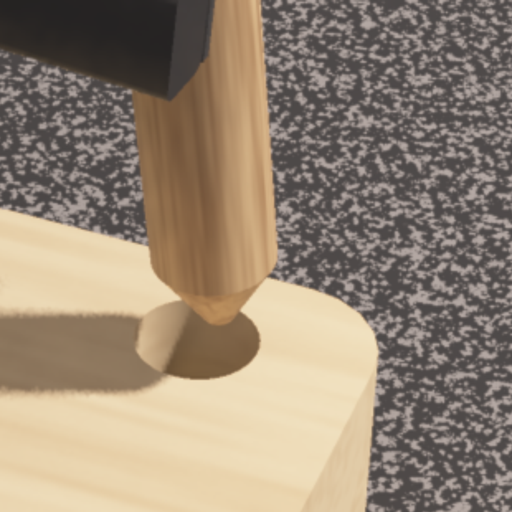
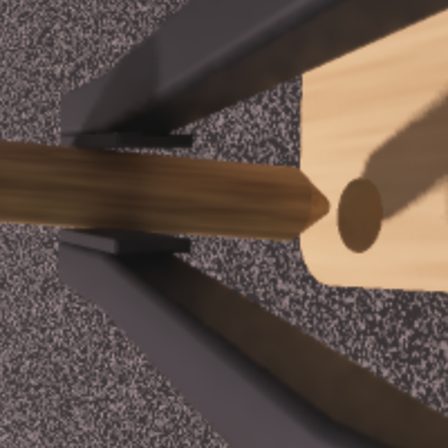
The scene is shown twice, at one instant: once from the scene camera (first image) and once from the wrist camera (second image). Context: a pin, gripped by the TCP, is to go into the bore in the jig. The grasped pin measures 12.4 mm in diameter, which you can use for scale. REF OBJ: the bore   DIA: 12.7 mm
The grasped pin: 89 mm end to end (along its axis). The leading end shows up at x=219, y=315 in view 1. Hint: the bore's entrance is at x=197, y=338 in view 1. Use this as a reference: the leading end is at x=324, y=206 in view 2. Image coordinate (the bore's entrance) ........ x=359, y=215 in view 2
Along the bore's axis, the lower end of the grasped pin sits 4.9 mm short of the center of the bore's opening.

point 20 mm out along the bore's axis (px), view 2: x=253, y=211
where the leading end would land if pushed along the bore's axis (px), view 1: x=218, y=353
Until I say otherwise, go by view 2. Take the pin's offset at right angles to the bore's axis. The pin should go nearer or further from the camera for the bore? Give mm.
Nearer, 3 mm.
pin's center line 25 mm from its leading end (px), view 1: x=200, y=106
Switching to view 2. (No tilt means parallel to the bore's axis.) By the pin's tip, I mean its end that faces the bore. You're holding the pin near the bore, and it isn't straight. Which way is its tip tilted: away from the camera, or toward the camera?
away
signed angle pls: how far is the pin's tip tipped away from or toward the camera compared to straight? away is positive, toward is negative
+5°
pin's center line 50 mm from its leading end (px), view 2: x=57, y=185
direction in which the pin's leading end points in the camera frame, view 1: [-0.02, 0.71, 0.71]
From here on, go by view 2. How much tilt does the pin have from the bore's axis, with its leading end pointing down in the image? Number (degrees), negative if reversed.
2
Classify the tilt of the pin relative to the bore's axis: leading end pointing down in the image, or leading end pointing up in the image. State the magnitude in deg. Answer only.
down, 2°
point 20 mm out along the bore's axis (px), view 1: x=200, y=177
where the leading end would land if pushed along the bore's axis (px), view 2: x=349, y=207
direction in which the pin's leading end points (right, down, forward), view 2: [0.93, 0.05, 0.37]
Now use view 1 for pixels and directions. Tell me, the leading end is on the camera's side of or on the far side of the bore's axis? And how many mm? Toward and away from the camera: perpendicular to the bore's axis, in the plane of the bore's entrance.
camera's side, 2 mm
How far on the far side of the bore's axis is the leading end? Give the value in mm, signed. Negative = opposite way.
-2
